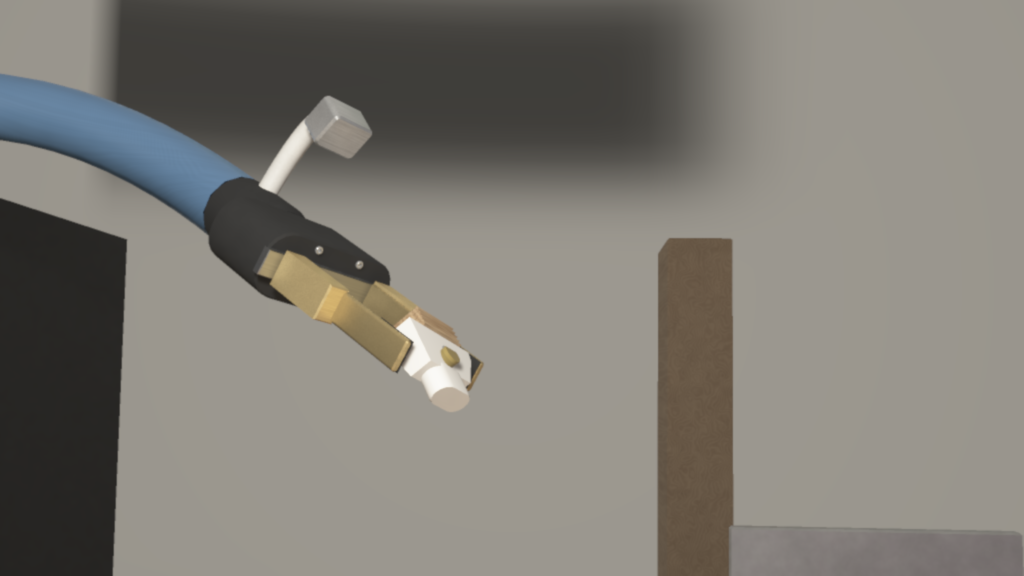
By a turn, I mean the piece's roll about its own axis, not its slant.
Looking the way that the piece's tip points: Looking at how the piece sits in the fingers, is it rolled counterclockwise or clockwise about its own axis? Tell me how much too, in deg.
8.3° counterclockwise
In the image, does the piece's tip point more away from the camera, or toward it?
Toward
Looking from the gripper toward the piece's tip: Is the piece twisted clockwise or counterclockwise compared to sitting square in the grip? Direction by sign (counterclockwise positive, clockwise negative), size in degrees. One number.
8.3
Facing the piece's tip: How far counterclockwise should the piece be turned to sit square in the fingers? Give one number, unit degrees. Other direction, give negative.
8.3
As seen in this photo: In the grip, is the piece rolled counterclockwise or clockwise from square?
Clockwise
